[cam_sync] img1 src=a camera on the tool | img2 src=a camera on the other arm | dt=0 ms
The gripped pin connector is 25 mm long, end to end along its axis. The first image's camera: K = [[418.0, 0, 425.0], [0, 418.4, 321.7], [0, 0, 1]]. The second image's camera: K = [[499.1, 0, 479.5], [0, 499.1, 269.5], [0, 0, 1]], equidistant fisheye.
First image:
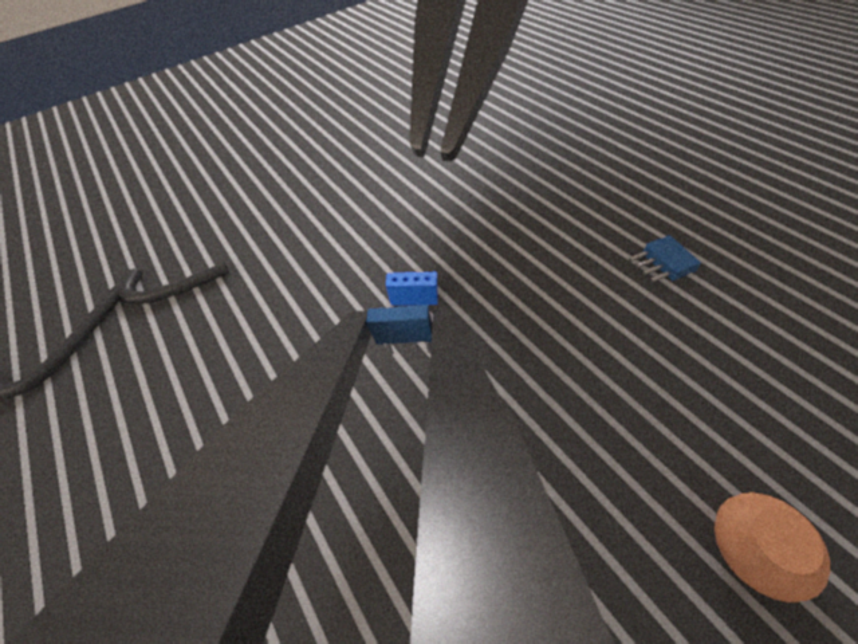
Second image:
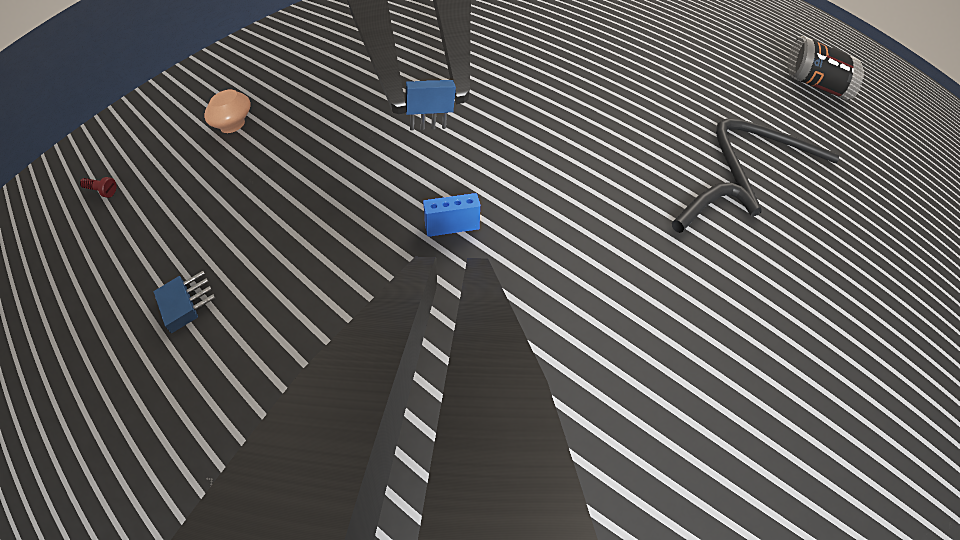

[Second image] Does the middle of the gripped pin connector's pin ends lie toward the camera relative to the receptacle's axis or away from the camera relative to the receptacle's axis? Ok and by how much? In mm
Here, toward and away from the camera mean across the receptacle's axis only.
43 mm away
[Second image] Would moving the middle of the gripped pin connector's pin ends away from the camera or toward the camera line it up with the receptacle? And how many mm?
43 mm toward
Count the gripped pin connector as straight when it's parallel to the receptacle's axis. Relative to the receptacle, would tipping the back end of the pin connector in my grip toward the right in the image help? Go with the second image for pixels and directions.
No
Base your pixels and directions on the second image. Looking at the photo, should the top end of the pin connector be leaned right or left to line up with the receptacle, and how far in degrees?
Left, 5°
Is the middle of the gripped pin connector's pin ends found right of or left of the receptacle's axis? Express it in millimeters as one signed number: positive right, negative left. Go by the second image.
-10
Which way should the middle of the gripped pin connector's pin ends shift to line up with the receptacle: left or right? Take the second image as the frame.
Right
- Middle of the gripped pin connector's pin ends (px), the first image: [410, 352]
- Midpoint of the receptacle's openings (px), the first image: [411, 278]
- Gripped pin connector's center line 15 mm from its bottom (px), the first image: [402, 330]
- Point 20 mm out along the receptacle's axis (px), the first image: [406, 247]
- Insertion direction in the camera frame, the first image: [0.08, 0.59, 0.80]
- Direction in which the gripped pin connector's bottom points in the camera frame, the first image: [0.16, 0.59, 0.79]
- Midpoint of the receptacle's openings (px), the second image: [451, 203]
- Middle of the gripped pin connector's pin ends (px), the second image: [427, 128]
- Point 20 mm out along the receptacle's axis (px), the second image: [451, 168]
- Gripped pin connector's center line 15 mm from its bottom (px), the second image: [429, 102]
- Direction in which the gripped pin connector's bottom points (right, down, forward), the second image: [-0.12, 0.60, 0.79]
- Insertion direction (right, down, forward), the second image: [-0.04, 0.59, 0.81]
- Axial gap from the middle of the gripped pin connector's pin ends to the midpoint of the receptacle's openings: 7 mm
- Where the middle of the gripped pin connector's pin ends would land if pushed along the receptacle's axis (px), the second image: [428, 139]
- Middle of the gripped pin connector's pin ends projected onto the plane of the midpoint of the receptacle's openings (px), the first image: [412, 360]
